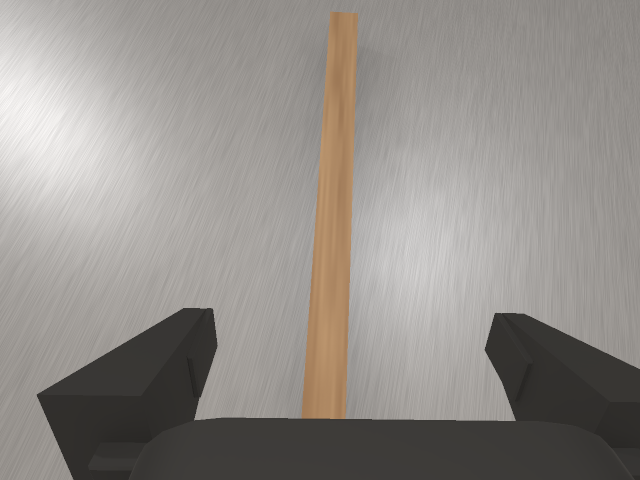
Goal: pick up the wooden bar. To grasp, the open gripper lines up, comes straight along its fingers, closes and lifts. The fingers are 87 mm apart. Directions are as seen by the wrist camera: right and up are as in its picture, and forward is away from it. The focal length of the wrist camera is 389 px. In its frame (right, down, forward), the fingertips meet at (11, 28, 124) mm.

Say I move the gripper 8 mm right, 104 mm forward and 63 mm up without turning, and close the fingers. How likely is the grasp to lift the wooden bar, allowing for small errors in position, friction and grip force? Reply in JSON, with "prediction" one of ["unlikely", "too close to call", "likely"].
{"prediction": "too close to call"}

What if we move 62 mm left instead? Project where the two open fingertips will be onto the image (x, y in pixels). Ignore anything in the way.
(19, 327) and (294, 331)

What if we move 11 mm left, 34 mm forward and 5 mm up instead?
(211, 296) and (426, 300)

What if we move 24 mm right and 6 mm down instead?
(291, 346) and (564, 350)
